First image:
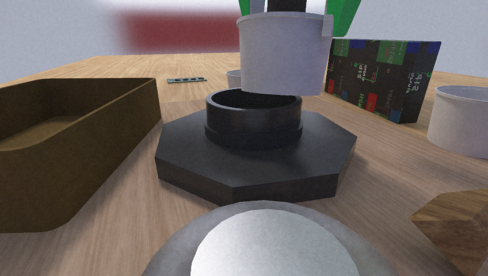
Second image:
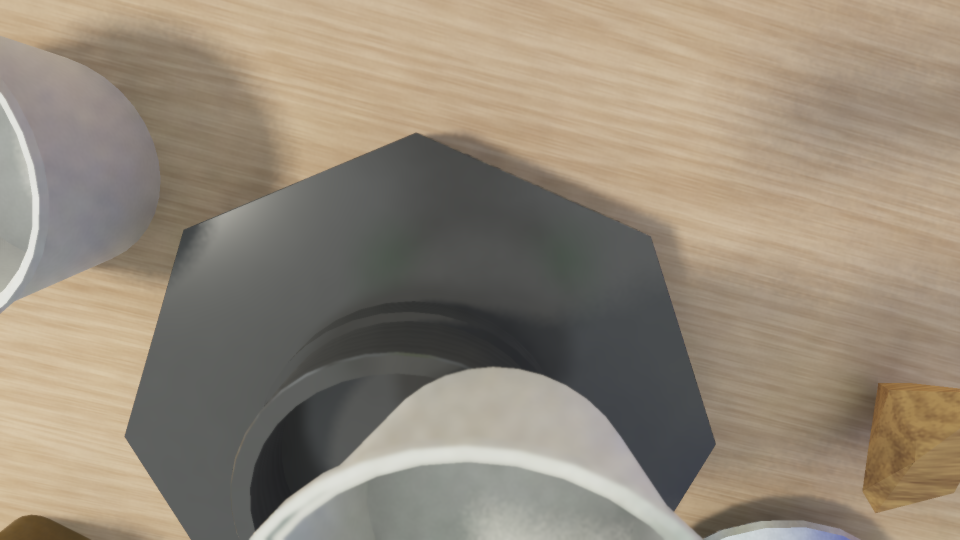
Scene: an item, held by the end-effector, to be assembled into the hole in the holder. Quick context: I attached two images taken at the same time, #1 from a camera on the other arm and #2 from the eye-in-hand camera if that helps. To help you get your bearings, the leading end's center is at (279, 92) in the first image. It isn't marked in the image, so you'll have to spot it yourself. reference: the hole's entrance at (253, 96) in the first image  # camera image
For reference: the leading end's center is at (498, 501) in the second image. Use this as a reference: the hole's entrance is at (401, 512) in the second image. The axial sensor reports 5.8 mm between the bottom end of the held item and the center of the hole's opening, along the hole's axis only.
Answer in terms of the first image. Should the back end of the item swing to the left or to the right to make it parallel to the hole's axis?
left
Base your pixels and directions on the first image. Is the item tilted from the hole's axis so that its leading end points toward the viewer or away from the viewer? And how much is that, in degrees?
toward, 9.0°
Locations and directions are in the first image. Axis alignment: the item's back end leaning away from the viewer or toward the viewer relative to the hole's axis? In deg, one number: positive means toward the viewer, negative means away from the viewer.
-9.0
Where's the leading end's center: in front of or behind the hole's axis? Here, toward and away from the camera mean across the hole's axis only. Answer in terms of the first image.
in front
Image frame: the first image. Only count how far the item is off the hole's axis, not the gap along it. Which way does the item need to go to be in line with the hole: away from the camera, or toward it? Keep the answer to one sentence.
It needs to go away from the camera.
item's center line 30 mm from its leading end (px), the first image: (284, 41)
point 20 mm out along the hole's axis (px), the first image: (253, 66)
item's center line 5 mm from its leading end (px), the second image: (496, 518)
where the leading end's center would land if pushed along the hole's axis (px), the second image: (496, 480)
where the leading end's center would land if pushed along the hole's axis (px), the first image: (279, 100)
